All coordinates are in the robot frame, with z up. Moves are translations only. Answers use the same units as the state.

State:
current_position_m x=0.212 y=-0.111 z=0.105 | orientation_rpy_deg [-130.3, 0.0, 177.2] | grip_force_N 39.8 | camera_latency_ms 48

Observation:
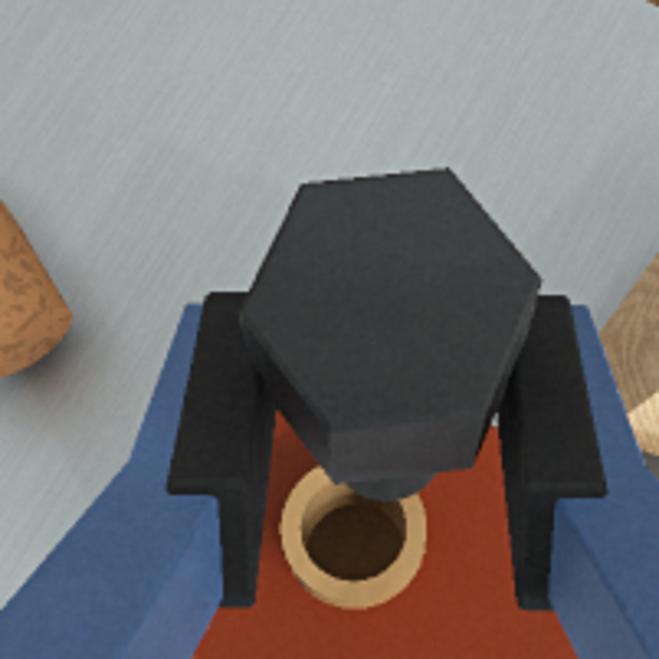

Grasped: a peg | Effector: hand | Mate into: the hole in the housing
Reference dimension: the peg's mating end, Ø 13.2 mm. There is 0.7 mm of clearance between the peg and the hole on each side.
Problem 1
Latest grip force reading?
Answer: 39.8 N
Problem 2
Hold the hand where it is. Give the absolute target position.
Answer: x=0.212 y=-0.111 z=0.105
